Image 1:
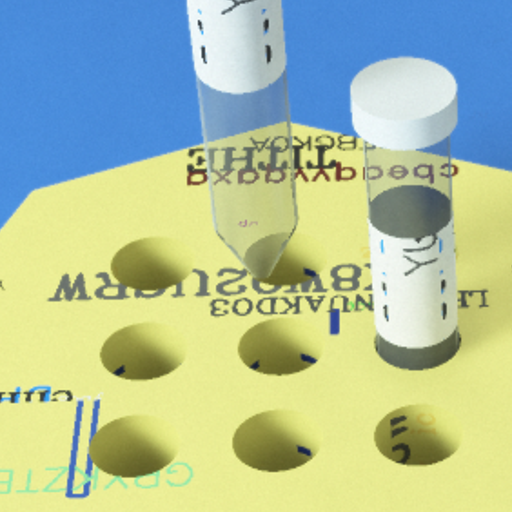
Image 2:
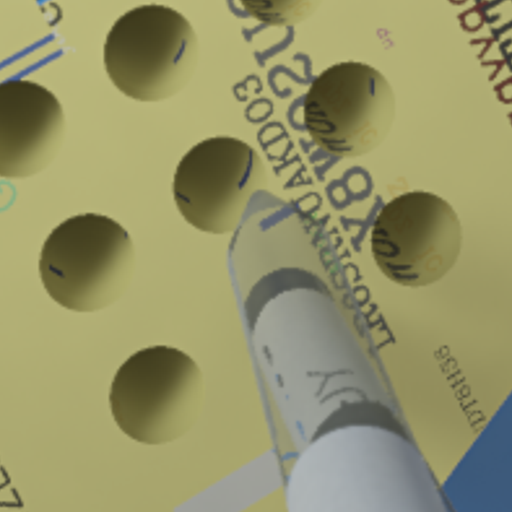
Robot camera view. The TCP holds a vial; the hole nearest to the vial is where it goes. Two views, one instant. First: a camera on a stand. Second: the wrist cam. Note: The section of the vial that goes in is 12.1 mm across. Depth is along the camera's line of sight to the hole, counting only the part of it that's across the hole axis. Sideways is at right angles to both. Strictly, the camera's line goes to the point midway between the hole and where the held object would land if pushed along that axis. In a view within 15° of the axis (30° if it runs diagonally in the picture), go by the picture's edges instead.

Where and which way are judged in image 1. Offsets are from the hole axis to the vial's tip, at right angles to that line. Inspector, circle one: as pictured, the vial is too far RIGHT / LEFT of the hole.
Left
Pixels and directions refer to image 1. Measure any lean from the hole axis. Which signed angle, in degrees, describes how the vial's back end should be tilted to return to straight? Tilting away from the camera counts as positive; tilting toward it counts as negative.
+7°
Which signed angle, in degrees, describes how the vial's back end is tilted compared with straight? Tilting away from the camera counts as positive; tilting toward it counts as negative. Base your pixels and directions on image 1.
-7°
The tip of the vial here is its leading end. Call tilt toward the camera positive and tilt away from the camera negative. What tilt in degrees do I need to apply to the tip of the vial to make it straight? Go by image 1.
+7°
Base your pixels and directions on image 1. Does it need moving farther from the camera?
No.
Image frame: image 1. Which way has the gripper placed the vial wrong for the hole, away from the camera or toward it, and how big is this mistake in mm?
Away from the camera, 3.8 mm.
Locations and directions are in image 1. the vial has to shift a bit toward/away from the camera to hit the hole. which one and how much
toward, 3.8 mm
